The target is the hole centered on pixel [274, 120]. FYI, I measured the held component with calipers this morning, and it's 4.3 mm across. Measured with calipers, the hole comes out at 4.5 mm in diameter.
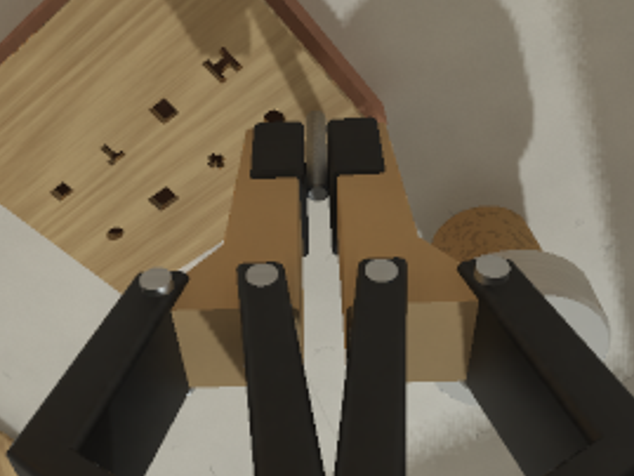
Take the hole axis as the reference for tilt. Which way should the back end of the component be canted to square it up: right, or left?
It should be canted right.

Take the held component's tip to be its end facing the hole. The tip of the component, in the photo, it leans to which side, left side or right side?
right

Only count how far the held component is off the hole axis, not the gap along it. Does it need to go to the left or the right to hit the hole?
left

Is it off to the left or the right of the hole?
right

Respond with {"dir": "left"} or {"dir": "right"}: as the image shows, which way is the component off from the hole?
{"dir": "right"}
